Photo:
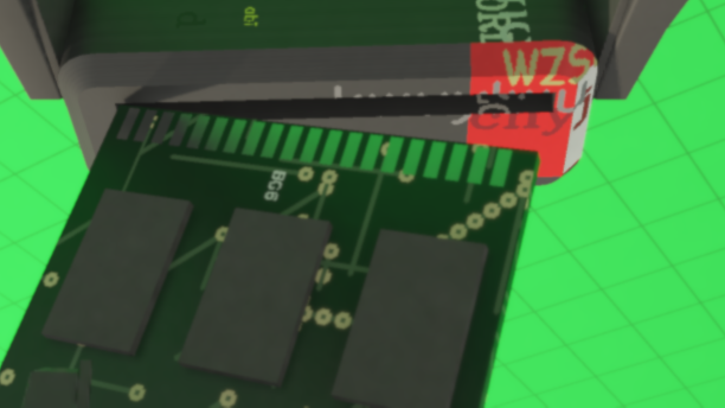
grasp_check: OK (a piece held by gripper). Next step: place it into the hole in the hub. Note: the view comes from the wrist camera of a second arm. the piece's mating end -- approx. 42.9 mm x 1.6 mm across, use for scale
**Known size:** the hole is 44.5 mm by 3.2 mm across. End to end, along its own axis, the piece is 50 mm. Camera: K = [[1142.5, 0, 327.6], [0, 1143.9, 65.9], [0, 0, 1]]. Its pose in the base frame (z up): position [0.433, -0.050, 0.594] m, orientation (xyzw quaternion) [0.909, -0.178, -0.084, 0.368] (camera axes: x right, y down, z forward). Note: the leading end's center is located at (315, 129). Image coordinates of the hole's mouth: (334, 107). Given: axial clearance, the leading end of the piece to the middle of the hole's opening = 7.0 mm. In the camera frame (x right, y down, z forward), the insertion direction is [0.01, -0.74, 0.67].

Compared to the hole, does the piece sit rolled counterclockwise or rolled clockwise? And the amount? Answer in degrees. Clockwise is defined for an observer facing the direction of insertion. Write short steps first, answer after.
Across its leading end, its midline runs from (125, 107) to (537, 154)
Matched to the hole, that would run from (109, 82) to (539, 180)
So it's rolled about 13° counterclockwise
So: 13 deg counterclockwise
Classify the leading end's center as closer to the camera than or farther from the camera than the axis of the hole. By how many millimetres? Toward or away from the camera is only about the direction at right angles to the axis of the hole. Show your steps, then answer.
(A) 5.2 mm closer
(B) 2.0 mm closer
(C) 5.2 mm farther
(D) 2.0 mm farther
Leading end at (315, 129), hole at (334, 107)
Gap along the axis ≈ 7.0 mm
Pushed straight in, it lands at (316, 73)
Its miss has a component of 34.1 px closer to the camera
Scale that way ≈ 6.59 px/mm
Offset = 34.1 / 6.59 = 5.2 mm
So: A
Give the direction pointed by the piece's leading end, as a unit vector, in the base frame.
[0.34, 0.11, -0.93]
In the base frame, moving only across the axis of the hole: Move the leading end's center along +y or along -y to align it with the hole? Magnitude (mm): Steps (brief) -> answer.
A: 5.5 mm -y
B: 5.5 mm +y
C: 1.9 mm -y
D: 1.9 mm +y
Move right ≈ 1.9 mm, along [0.92, -0.39, -0.01]
Move farther from the camera ≈ 5.2 mm, along [-0.39, -0.92, -0.06]
y: 1.9 × -0.39 + 5.2 × -0.92 = -5.5 mm
So: A
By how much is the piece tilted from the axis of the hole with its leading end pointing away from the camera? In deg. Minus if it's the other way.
-11
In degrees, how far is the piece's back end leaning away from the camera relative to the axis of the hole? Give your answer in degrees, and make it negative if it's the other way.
11
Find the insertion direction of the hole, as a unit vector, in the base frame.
[0.01, 0.06, -1.00]
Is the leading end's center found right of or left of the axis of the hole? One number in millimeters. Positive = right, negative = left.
-1.9
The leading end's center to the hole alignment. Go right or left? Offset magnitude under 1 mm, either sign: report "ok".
right
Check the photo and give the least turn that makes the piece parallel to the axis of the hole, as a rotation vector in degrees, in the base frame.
[-3, 19, 1]
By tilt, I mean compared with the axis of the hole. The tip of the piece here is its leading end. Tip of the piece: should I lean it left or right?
Left.
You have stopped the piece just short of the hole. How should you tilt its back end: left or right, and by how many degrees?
Right, 16°
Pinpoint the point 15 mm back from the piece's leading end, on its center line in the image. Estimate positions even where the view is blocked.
(264, 273)
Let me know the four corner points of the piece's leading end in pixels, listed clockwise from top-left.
(122, 103), (535, 149), (538, 158), (128, 112)
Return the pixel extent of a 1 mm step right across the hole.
9.8
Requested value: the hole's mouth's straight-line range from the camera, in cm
11.6 cm
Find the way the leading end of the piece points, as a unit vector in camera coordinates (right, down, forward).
[0.29, -0.82, 0.50]
